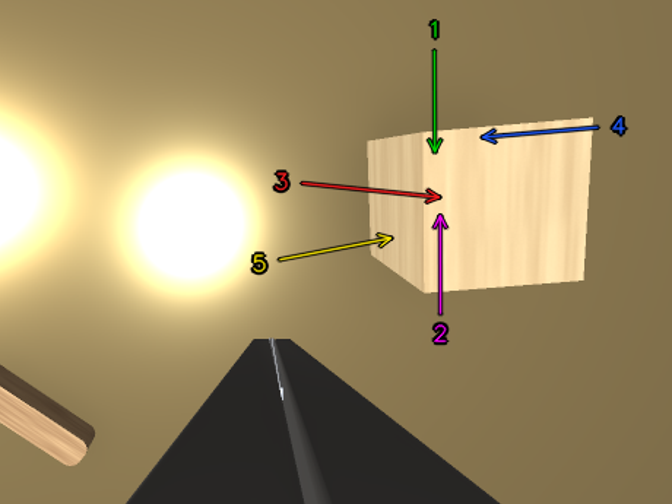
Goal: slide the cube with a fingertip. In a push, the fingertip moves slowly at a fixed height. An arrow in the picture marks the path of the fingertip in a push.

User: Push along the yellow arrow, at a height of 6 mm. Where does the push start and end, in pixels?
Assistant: From (279, 259) to (390, 238)

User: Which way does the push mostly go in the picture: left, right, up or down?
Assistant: right

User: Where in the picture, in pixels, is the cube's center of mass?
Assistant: (458, 200)

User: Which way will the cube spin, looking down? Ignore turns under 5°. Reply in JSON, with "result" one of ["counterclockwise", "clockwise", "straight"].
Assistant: {"result": "counterclockwise"}
